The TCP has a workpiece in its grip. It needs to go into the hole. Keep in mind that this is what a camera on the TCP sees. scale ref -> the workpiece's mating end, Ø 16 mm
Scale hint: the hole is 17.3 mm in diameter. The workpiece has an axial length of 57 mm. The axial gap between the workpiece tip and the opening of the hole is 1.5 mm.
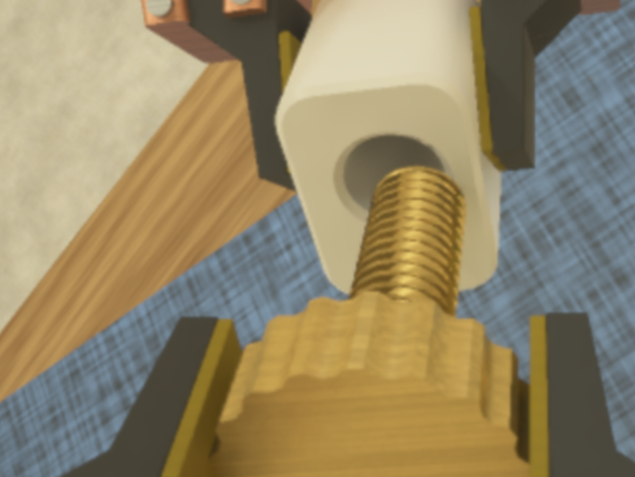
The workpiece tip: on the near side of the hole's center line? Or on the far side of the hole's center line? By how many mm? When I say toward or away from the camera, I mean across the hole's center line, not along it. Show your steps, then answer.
Tip at [419, 203], hole at [393, 183]
Gap along the axis ≈ 1.5 mm
Pushed straight in, it lands at [420, 198]
Its miss has a component of 10.2 px to the far side
Scale that way ≈ 4.85 px/mm
Offset = 10.2 / 4.85 = 2.1 mm
=> 2.1 mm to the far side
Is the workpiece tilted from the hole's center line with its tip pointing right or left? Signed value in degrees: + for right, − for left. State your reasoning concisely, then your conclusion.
Tip at [419, 203]
50 mm back along its center line: [379, 440]
If it were straight, that would be at [383, 447]
The difference has a component of 5.7 px left
At about 8.13 px/mm, that's 5.7 / 8.13 = 0.7 mm
Its back end leans asin(0.7 / 50) = 1° that way, so its tip points right
=> 1
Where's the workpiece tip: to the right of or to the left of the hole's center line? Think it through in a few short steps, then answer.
Tip at [419, 203], hole at [393, 183]
Gap along the axis ≈ 1.5 mm
Pushed straight in, it lands at [420, 198]
Its miss has a component of 28.6 px right
Scale that way ≈ 6.07 px/mm
Offset = 28.6 / 6.07 = 4.7 mm
=> Right
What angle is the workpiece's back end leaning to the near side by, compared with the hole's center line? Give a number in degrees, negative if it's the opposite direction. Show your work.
If it were straight, the workpiece would be seen about 38° from end-on
It's seen about 36° from end-on
Its back end leans 38 - 36 = 2° to the near side, so its tip points to the far side
=> 2
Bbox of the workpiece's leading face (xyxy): [376, 166, 463, 238]
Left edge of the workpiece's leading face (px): [376, 195]
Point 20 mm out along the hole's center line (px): [379, 262]
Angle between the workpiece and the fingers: 2°
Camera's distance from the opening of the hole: 15.9 cm
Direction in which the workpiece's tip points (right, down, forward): [0.06, -0.59, 0.81]
